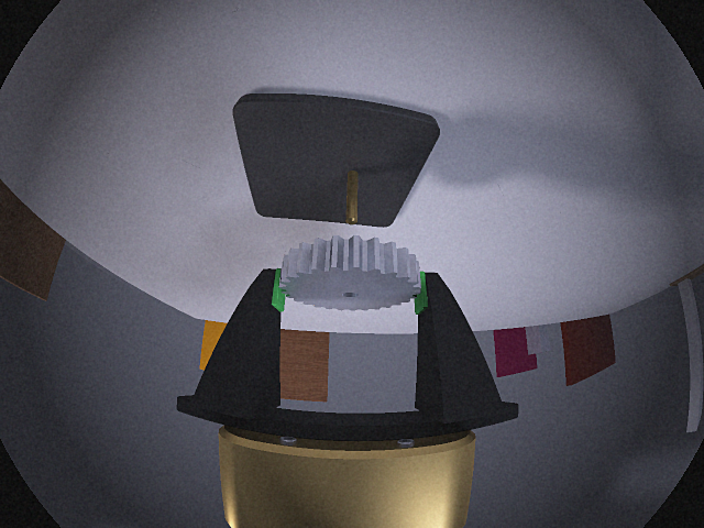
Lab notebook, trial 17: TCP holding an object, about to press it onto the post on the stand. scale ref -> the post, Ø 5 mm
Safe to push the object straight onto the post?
Yes. It's lined up and straight, so guide it straight on.
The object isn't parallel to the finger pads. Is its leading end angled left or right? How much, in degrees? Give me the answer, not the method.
0 deg
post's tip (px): [351, 222]
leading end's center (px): [350, 269]
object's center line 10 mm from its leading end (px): [350, 294]
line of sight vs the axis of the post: 56 deg
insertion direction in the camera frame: [0.02, -0.91, 0.41]
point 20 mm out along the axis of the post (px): [350, 266]
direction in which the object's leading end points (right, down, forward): [0.02, -0.91, 0.41]
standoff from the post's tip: 21.5 mm
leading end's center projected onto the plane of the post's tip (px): [351, 223]
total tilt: 0 deg
